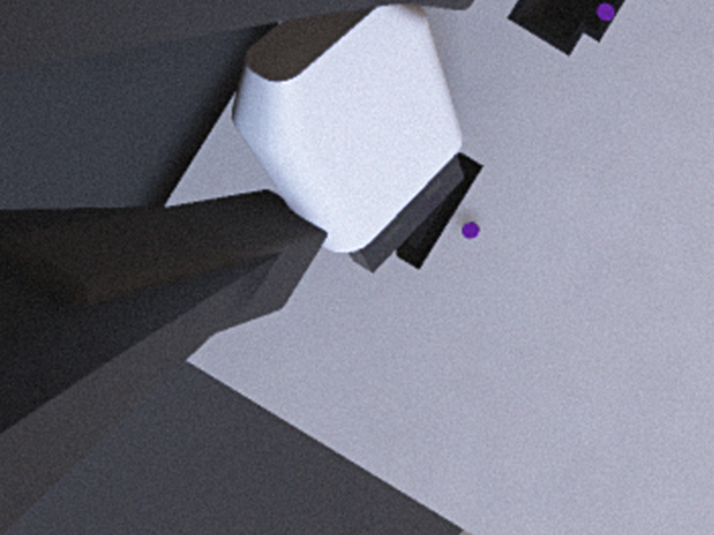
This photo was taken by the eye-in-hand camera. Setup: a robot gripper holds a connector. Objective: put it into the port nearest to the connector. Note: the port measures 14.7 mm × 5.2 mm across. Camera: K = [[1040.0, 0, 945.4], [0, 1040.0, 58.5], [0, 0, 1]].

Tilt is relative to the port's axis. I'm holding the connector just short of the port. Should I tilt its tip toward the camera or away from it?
Toward the camera.

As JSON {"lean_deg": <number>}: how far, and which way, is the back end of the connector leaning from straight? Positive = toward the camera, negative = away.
{"lean_deg": 23.2}

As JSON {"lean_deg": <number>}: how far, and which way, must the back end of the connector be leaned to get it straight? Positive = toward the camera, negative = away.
{"lean_deg": -23.2}

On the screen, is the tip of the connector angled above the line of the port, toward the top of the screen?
No

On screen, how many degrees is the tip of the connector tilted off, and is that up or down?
26.1°, down
